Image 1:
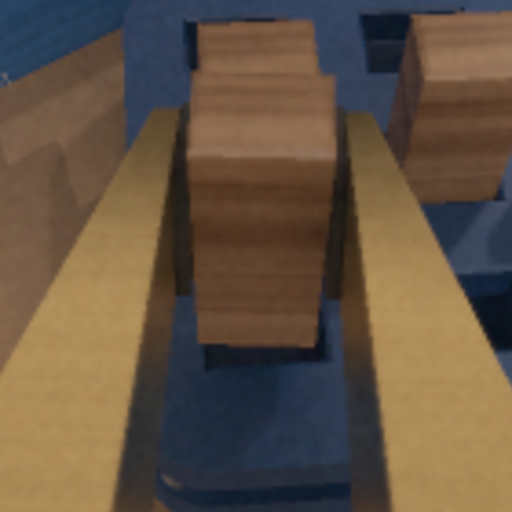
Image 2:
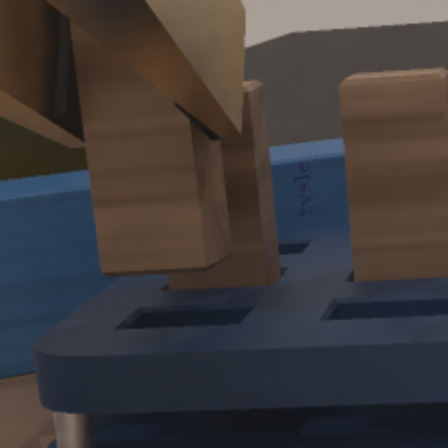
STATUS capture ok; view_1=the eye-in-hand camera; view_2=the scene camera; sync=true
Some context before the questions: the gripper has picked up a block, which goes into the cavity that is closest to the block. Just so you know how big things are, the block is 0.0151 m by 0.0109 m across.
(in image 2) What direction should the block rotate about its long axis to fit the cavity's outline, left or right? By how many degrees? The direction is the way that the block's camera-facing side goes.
6° right
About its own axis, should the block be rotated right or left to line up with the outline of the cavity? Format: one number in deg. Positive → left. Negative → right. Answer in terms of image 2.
-6
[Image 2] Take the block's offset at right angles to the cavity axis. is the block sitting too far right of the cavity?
no
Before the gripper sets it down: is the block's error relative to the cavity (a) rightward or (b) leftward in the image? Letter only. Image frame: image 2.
b
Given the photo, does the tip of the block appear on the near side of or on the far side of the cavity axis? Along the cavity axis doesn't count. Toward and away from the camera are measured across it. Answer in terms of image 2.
near side
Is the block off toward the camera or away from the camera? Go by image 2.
toward the camera
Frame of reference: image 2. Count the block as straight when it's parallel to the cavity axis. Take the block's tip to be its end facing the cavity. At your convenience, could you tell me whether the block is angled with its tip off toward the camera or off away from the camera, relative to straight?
Toward
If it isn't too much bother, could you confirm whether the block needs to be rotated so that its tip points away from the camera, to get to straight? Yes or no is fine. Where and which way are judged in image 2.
Yes
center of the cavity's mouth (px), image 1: (265, 321)
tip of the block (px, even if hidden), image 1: (257, 310)
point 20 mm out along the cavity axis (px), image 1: (272, 251)
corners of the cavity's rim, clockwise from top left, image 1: (204, 286), (319, 279), (329, 358), (209, 365)
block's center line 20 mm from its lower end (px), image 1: (259, 231)
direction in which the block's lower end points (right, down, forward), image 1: [-0.01, 0.56, 0.83]
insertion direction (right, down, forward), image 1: [-0.04, 0.53, 0.84]
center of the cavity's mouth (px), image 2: (187, 315)
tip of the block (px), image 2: (168, 268)
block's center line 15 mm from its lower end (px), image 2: (155, 159)
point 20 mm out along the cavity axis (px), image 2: (173, 173)
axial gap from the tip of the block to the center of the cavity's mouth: 7.2 mm
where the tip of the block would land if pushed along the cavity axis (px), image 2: (173, 318)
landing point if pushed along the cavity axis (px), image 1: (255, 334)
